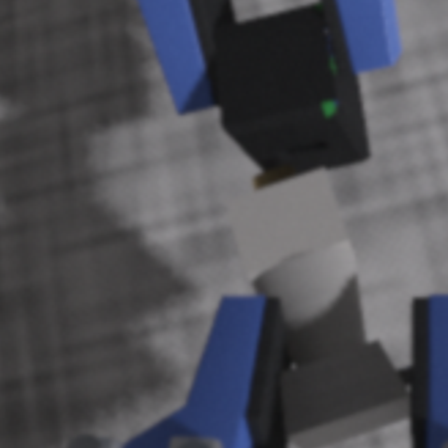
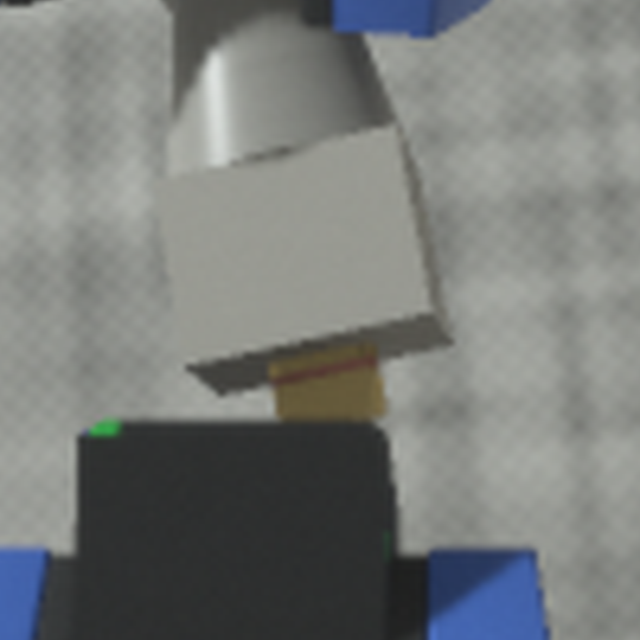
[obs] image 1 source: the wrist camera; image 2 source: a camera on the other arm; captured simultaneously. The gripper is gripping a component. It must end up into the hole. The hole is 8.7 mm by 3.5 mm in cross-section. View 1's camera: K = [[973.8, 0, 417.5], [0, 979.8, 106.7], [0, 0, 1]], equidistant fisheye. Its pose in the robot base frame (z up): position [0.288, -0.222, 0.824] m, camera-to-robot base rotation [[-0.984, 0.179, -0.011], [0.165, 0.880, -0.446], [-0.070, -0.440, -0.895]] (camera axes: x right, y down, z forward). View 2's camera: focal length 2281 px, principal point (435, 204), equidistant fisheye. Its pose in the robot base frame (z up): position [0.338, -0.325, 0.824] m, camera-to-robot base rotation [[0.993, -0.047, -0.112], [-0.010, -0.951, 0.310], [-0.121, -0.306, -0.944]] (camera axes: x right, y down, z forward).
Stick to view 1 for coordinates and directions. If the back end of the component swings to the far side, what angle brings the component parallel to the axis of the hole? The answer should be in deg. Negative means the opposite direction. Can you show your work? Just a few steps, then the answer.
If it were straight, the component would be seen about 68° from end-on
It's seen about 63° from end-on
Its back end leans 68 - 63 = 5° to the near side, so its tip points to the far side
So: +5
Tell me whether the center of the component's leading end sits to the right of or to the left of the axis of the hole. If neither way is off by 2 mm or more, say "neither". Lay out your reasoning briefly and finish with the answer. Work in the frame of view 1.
Tip at (272, 172), hole at (302, 149)
Gap along the axis ≈ 2.8 mm
Pushed straight in, it lands at (270, 157)
Its miss has a component of 32.4 px left
Scale that way ≈ 5.75 px/mm
Offset = 32.4 / 5.75 = 5.6 mm
So: left
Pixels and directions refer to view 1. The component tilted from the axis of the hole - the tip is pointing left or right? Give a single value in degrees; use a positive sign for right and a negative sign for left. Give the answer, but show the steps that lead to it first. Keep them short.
Tip at (272, 172)
30 mm back along its center line: (323, 332)
If it were straight, that would be at (294, 342)
The difference has a component of 30.4 px right
At about 6.18 px/mm, that's 30.4 / 6.18 = 4.9 mm
Its back end leans asin(4.9 / 30) = 9° that way, so its tip points left
So: -9
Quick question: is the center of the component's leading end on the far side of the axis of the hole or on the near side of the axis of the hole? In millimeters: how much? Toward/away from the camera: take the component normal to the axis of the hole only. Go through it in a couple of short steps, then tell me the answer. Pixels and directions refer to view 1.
View 1: tip at (272, 172), hole at (302, 149)
View 2: tip at (334, 425), hole at (249, 463)
Let g be the gap along the axis, d the offset away from view 1's camera, and s the offset to the right in view 1
s ≈ -5.6 mm
In view 1 it looks 3.2 mm out along the axis: 0.92 g + 0.39 d + 0.01 s = 3.2
In view 2 it looks 2.8 mm out along the axis: 0.97 g - 0.22 d - 0.08 s = 2.8
Solving: g = 2.8 mm, d = 1.7 mm
So: 1.7 mm to the far side
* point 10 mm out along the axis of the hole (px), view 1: (309, 204)
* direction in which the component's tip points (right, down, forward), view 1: [-0.33, -0.82, 0.47]
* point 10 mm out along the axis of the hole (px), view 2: (252, 325)
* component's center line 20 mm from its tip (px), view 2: (285, 156)
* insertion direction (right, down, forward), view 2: [0.01, 0.94, -0.34]
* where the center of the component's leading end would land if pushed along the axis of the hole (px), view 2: (334, 464)
